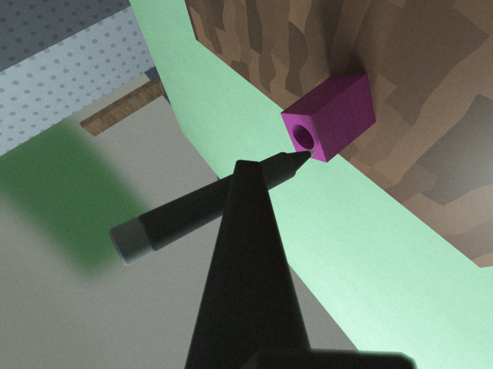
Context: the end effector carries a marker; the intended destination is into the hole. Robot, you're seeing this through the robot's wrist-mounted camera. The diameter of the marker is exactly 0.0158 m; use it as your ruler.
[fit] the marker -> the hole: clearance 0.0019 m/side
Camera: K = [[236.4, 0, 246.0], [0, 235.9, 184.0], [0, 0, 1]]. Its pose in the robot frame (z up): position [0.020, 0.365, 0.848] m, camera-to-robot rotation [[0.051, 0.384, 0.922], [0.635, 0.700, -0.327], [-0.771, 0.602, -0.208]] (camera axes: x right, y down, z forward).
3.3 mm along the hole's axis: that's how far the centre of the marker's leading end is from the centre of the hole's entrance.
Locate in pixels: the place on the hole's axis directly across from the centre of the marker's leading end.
(299,140)
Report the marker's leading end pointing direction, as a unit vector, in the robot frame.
[0.35, 0.06, -0.94]
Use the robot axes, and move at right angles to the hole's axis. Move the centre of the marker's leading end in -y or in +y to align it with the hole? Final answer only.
-y
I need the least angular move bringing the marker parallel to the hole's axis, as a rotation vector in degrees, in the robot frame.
[-4, 20, 0]
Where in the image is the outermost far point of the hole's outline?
(297,142)
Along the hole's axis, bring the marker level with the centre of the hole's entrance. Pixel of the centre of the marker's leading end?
(318,147)
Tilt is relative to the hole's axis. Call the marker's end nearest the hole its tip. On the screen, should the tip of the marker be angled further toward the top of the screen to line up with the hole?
Yes
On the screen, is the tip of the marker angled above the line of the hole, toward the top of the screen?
No
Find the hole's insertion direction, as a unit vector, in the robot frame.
[0.00, 0.00, -1.00]
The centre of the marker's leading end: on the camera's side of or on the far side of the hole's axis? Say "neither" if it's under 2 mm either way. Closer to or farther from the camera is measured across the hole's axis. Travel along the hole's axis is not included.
Camera's side
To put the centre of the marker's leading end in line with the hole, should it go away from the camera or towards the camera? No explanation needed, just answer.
Away
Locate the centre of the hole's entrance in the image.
(302,137)
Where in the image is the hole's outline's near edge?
(308,131)
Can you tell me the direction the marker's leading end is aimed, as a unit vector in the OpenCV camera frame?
[0.78, -0.39, 0.49]
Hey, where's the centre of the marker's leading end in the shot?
(314,150)
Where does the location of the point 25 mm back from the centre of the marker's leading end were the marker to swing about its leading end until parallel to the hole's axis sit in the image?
(285,174)
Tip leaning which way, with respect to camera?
Away from the camera.
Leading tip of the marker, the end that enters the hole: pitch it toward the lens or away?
Toward the lens
